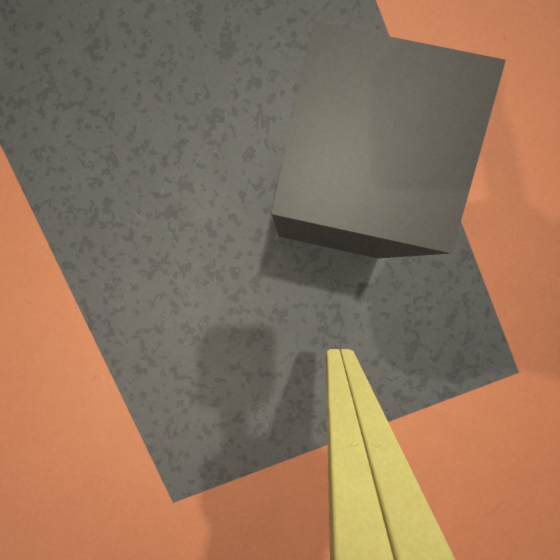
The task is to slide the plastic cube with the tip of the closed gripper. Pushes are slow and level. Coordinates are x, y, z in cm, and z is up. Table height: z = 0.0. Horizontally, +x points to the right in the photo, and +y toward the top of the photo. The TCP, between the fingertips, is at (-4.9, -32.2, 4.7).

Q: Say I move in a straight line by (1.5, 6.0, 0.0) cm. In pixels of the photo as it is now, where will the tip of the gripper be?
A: (380, 199)

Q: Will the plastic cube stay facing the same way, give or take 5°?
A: No
